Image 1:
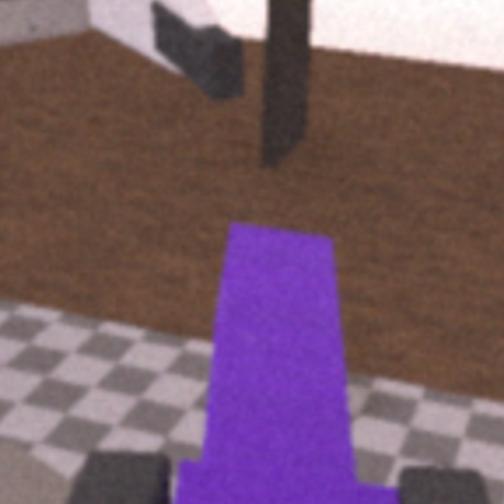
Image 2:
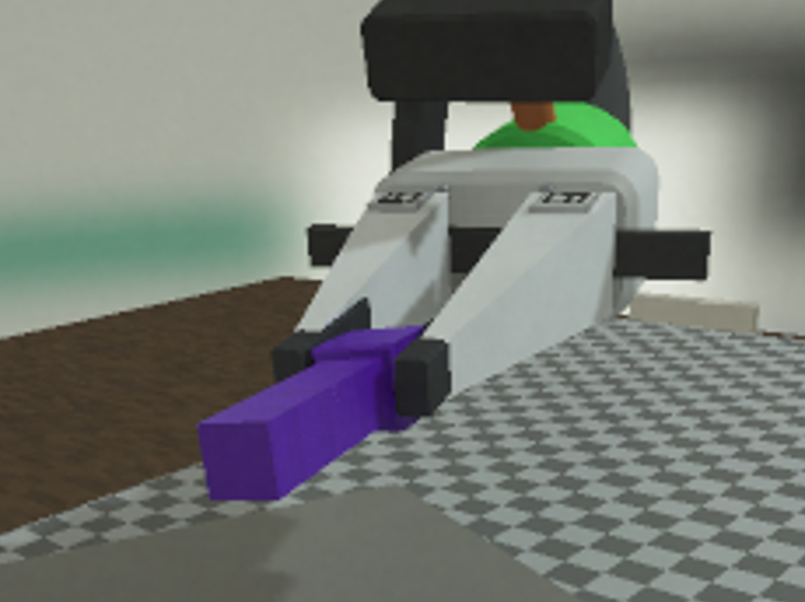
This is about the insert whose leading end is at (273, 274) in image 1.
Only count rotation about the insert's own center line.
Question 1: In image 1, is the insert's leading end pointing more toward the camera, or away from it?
Away

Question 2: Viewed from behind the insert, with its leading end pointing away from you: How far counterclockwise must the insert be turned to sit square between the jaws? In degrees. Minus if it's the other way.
7

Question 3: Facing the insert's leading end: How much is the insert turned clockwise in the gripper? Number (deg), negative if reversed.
-7

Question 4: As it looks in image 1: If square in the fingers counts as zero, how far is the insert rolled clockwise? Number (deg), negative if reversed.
7

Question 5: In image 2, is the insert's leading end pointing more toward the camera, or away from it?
Toward
